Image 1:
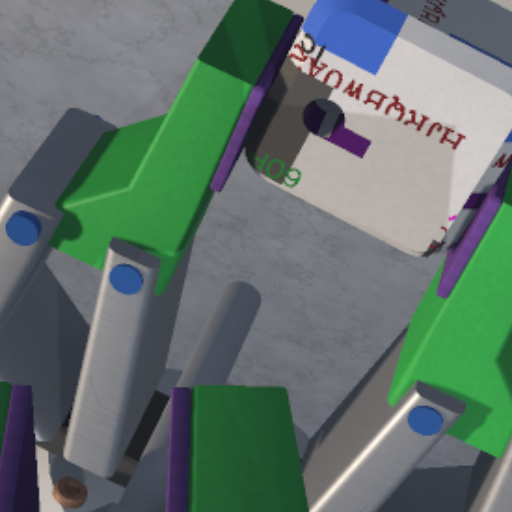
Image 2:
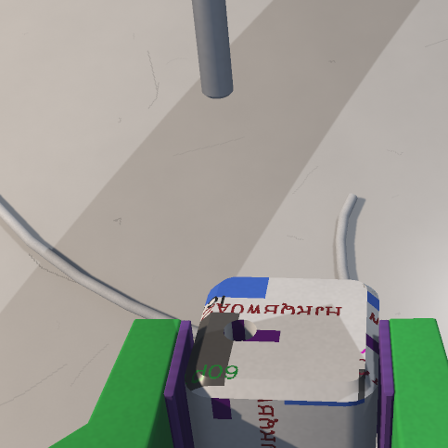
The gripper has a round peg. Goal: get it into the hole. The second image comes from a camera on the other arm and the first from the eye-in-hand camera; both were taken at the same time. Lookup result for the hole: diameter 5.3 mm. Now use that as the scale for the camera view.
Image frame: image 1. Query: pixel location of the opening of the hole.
[323, 118]

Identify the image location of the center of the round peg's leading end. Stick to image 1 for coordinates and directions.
[242, 295]

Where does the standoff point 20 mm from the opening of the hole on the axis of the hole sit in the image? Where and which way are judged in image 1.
[287, 198]

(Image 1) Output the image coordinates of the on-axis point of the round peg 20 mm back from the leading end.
[187, 413]

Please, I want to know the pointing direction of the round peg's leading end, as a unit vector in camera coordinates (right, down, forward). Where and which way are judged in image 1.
[0.27, -0.50, 0.82]

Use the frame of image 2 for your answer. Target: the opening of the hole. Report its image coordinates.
[240, 330]

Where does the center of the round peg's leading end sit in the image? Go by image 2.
[218, 93]

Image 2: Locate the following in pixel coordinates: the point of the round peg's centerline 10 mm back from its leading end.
[210, 18]

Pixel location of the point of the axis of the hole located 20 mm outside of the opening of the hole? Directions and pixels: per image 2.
[230, 224]

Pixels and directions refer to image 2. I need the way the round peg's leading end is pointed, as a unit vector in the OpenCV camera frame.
[0.00, 0.82, 0.57]

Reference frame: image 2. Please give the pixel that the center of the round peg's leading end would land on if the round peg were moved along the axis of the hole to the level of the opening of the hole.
[239, 329]

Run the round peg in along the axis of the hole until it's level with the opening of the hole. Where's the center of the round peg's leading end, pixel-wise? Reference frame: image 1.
[323, 117]

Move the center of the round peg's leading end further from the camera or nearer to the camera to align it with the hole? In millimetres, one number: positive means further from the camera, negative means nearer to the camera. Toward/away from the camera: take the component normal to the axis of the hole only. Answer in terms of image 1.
0
